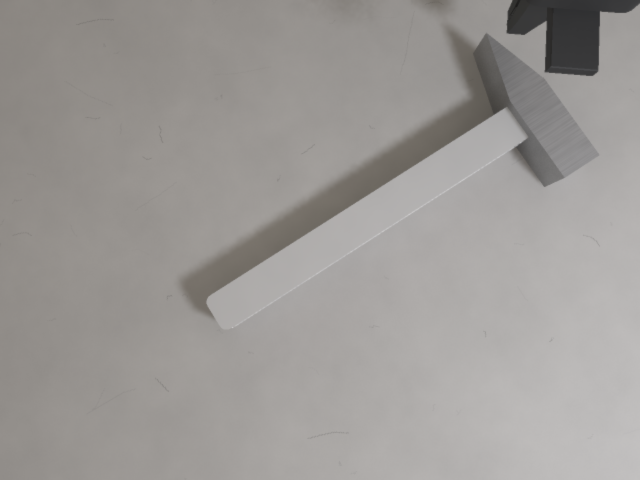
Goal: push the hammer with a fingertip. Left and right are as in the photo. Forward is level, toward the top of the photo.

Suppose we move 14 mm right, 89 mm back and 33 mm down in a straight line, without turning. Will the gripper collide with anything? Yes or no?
Yes
